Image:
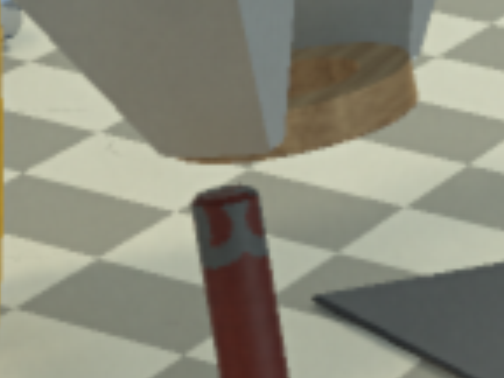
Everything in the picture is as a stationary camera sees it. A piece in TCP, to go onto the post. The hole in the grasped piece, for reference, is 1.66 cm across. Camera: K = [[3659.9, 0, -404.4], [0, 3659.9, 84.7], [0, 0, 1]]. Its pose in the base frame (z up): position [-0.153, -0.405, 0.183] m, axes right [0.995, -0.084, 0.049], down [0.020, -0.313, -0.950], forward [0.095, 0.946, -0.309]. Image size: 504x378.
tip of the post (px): (223, 191)
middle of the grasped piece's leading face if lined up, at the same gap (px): (214, 136)
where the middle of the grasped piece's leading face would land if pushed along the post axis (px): (299, 179)
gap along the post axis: 6 mm
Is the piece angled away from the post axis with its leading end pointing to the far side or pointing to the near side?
far side
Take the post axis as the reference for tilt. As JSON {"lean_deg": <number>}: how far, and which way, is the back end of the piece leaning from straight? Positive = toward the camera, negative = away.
{"lean_deg": 3}
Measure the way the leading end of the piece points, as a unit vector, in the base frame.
[0.28, -0.14, -0.95]
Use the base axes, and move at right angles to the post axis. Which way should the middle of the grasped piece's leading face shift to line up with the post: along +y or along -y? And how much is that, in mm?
1 mm +y
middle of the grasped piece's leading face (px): (291, 124)
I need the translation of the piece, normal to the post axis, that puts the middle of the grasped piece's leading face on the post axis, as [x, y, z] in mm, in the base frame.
[-7.8, 1.5, -2.0]
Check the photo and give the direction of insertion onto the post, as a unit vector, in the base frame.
[0.22, -0.18, -0.96]
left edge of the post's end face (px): (195, 195)
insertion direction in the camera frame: [0.18, 0.97, 0.15]
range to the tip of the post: 39.9 cm
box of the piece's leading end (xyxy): [164, 85, 419, 164]
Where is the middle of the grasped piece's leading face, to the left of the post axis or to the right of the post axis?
right
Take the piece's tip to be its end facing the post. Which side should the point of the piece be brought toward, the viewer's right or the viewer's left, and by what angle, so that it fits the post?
The viewer's left, 3°
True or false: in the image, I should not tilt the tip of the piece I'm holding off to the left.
False
